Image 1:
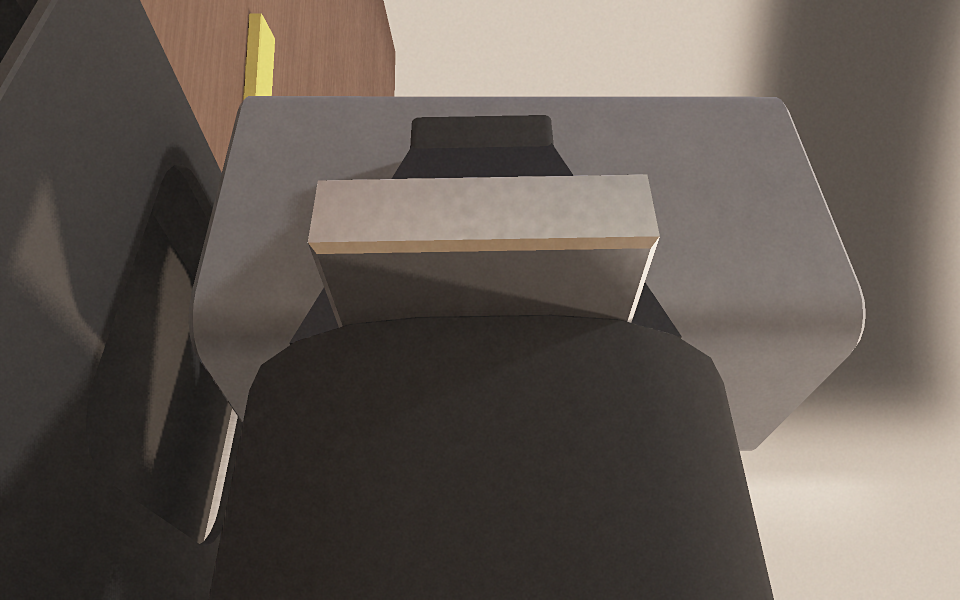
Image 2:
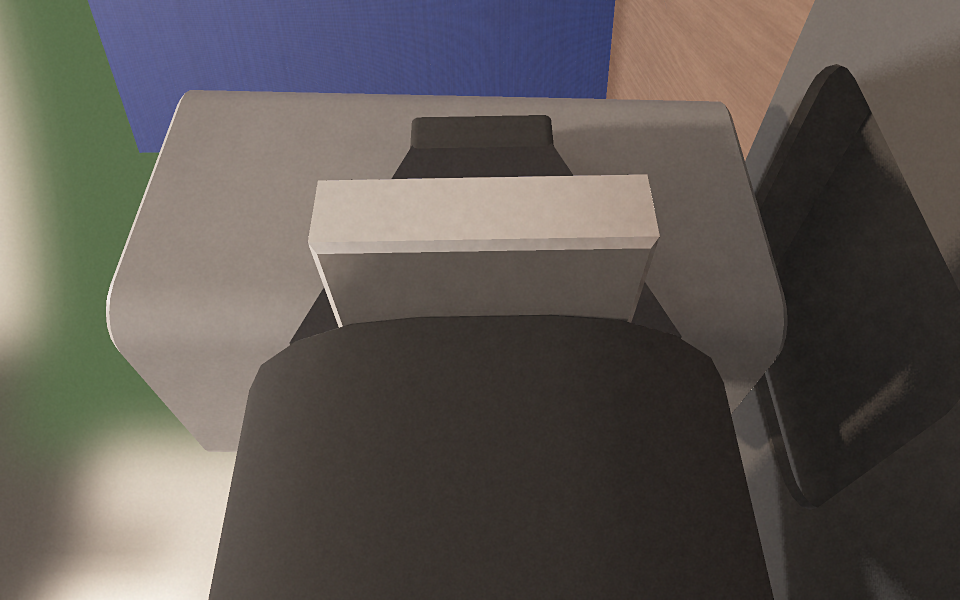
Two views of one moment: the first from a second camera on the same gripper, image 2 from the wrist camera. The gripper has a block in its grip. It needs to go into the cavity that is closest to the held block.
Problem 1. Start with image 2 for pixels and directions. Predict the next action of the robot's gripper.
Tilt the block's rear end 2° down in the image, pivoting on its leading end. Shift the block 13.7 mm towards the camera. Then guide it straight in.

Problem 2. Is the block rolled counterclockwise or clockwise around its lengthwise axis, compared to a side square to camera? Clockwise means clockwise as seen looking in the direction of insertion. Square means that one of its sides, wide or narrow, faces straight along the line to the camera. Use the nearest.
counterclockwise
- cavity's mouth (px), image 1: (199, 361)
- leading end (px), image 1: (257, 285)
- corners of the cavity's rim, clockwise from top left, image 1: (176, 139), (267, 313), (219, 557), (67, 454)
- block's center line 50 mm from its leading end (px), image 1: (544, 283)
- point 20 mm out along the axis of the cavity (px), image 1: (310, 360)
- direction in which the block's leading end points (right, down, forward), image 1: [-1.00, 0.01, -0.03]
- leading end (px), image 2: (707, 287)
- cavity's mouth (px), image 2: (812, 297)
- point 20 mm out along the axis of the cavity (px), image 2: (684, 300)
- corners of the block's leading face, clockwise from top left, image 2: (724, 91), (795, 335), (691, 462), (656, 260)
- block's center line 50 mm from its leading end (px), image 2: (424, 282)
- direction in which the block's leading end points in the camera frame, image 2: [1.00, 0.02, 0.02]
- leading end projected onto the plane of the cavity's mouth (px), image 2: (774, 286)
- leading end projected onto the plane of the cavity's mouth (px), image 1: (189, 286)
